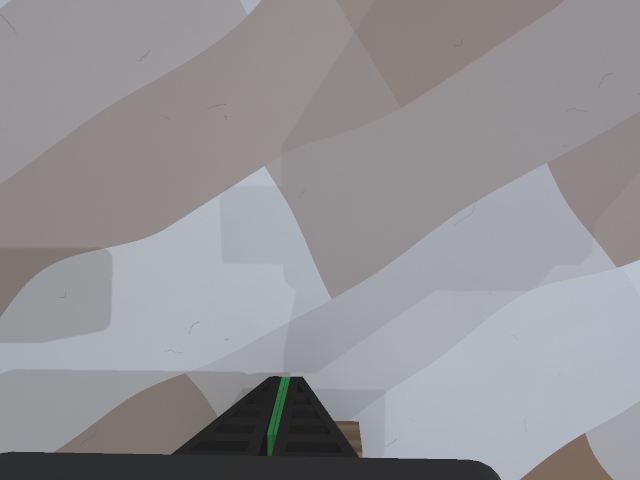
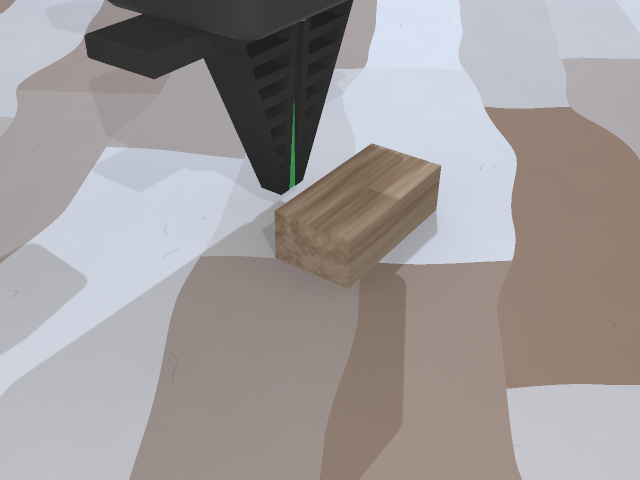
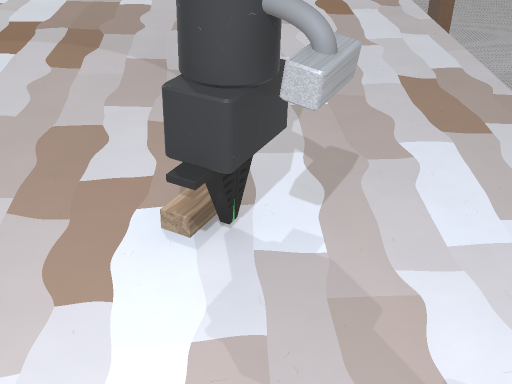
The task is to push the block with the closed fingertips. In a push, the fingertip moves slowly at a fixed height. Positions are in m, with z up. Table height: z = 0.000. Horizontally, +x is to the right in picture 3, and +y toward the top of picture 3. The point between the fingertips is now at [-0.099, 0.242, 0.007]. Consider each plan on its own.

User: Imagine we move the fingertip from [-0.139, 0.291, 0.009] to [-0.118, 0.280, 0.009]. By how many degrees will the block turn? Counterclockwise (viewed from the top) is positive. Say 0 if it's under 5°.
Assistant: -18

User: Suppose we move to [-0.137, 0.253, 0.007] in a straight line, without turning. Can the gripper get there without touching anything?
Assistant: No.

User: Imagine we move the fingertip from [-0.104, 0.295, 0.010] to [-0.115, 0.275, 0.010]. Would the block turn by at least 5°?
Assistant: No

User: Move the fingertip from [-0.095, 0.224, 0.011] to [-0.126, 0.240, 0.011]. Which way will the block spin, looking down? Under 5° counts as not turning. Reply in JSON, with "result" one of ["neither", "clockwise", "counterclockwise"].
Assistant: {"result": "clockwise"}

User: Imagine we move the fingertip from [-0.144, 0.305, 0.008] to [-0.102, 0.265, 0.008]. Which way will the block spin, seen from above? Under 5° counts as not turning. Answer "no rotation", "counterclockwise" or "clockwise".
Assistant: clockwise

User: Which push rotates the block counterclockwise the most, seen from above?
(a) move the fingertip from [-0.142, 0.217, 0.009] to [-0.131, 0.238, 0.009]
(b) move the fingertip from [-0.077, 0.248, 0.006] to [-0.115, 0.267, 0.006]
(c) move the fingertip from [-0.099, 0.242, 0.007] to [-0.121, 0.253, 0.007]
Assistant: (b)
